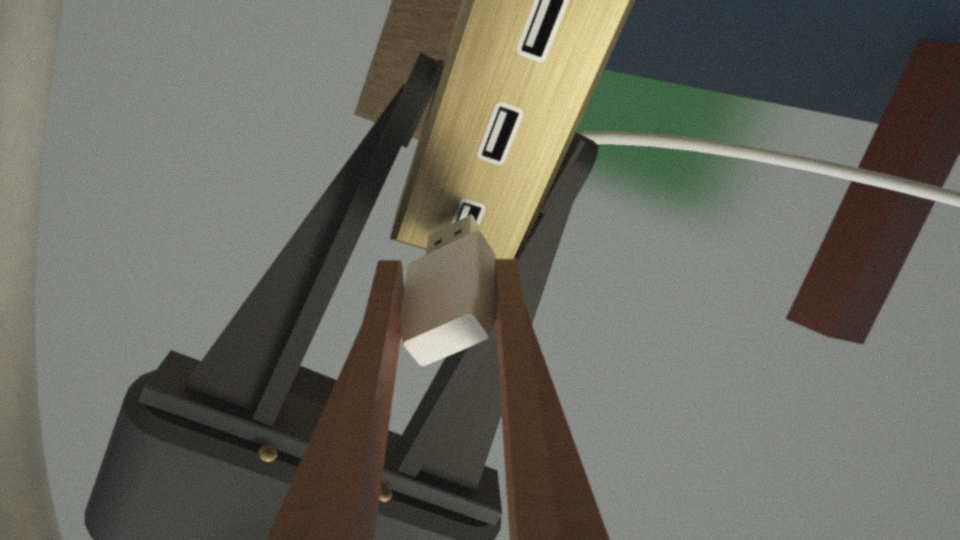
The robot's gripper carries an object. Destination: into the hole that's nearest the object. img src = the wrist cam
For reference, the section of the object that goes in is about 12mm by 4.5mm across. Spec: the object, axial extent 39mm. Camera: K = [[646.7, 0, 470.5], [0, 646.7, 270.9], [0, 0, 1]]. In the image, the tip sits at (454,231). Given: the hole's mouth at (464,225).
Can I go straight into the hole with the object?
Not yet. Turn the object 41 degrees counterclockwise, as seen from its tail end. Move the object 2.4 mm right and 0.6 mm to the far side. Then slide it straight in.
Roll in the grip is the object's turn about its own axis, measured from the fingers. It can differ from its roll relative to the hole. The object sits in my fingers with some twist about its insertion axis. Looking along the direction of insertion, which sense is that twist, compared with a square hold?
Counterclockwise
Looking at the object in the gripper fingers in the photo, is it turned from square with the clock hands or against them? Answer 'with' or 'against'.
against
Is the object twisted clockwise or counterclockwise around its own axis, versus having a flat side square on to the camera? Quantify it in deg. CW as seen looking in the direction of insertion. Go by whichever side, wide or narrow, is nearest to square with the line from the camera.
35 degrees counterclockwise
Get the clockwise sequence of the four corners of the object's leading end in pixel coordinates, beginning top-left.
(427,235), (471,213), (481,228), (437,249)
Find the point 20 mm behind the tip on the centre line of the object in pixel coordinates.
(450,281)
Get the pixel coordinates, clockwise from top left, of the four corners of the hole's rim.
(463,201), (482,207), (465,249), (447,243)
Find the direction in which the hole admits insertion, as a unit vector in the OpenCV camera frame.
[0.01, -0.55, 0.84]
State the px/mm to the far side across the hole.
3.6
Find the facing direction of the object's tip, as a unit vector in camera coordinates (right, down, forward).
[0.02, -0.57, 0.82]
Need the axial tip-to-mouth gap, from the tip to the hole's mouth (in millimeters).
4.2
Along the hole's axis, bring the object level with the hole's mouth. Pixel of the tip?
(454,223)
